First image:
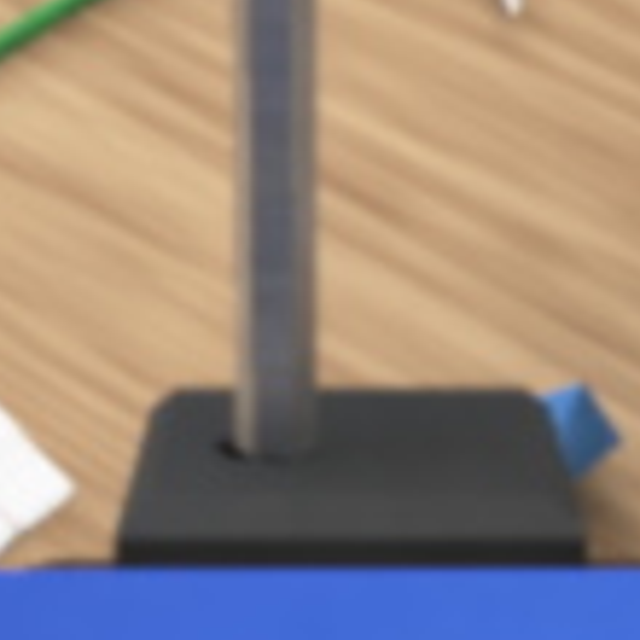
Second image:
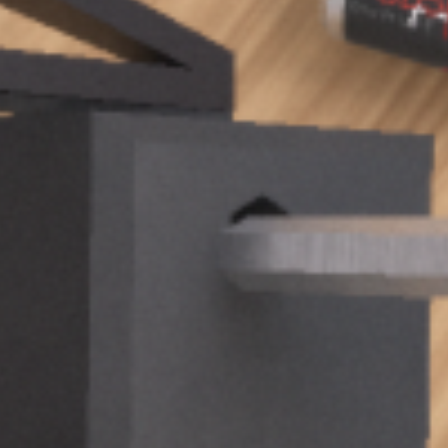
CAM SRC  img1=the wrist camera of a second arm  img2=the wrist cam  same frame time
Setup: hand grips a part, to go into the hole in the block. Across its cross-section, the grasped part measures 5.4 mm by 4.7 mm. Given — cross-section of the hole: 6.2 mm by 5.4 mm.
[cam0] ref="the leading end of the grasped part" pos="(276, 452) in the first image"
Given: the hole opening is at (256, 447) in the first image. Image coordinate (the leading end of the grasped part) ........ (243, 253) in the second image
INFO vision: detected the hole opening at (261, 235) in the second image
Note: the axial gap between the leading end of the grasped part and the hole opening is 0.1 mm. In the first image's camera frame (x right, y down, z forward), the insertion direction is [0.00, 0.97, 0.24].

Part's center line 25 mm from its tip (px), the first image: (274, 77)
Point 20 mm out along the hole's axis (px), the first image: (254, 152)
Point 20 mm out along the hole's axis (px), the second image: (433, 237)
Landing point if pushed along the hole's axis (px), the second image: (242, 253)
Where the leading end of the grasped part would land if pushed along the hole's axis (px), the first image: (276, 454)
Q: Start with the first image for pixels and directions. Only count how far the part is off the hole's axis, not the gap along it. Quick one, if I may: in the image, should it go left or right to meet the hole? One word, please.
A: left
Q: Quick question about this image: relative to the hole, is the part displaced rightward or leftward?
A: It's displaced rightward.
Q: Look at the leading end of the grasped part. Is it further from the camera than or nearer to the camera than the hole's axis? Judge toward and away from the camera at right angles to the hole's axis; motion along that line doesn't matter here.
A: Nearer
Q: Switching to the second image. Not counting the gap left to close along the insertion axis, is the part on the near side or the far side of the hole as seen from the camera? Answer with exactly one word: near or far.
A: near
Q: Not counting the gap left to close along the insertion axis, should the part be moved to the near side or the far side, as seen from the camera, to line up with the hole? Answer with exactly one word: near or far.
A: far
